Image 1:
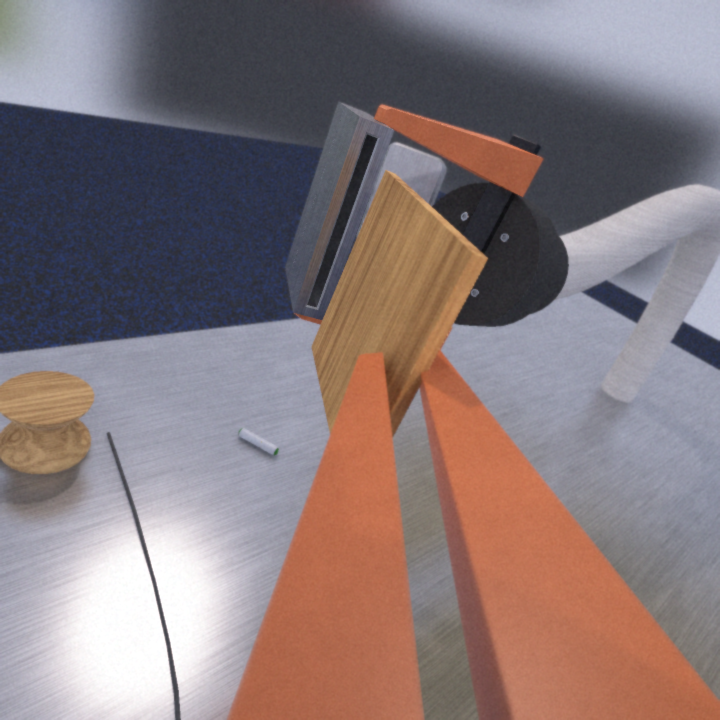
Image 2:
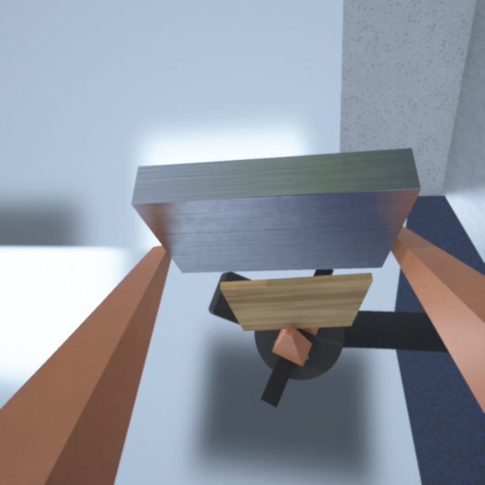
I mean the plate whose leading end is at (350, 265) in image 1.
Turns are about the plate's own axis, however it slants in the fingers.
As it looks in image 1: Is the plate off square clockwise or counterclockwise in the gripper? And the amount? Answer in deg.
28° clockwise
